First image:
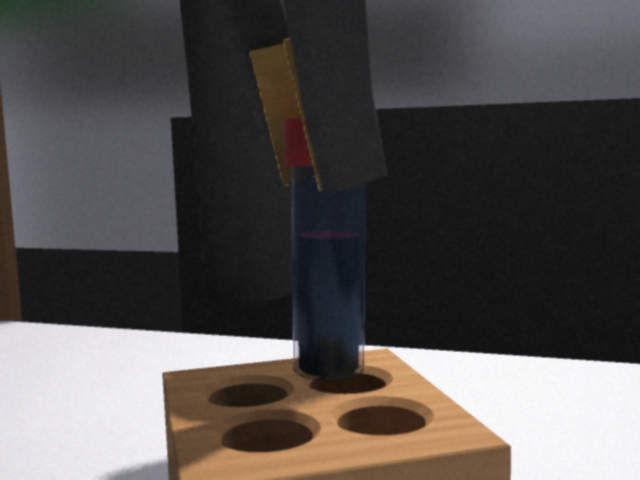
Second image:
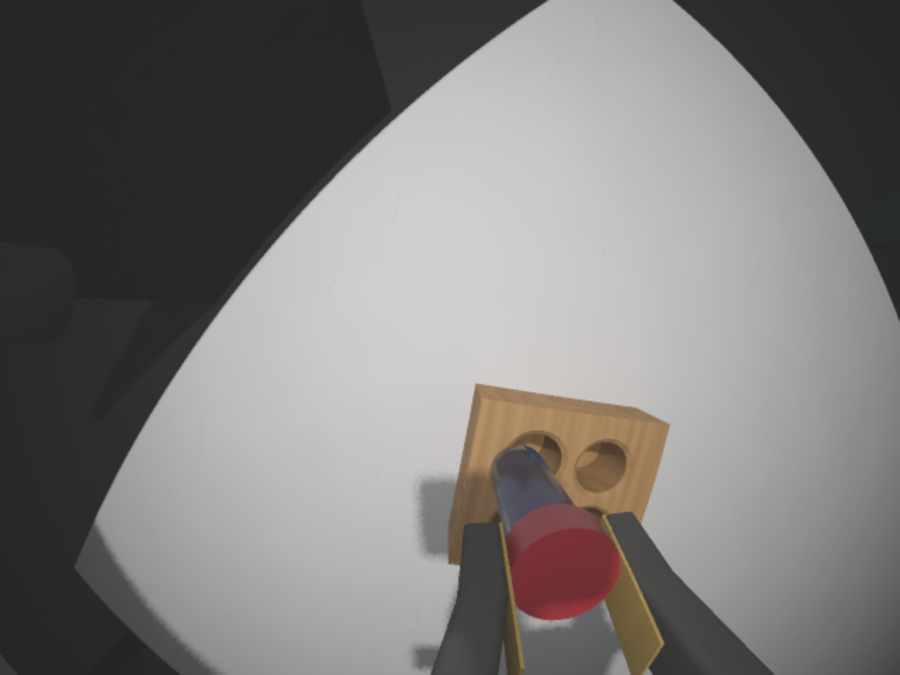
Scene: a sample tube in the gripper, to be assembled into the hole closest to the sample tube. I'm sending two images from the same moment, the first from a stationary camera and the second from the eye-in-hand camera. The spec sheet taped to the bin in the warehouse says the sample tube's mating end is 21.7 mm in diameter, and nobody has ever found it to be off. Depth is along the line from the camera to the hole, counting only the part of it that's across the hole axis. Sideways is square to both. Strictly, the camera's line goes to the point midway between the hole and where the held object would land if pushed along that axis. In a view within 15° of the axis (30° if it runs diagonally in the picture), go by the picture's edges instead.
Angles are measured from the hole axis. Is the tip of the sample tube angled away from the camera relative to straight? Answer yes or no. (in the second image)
yes
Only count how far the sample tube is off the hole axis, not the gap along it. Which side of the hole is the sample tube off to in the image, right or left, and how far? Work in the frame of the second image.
Left, 7.7 mm
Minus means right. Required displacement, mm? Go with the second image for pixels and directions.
-7.7 mm
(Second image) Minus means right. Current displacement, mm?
7.7 mm
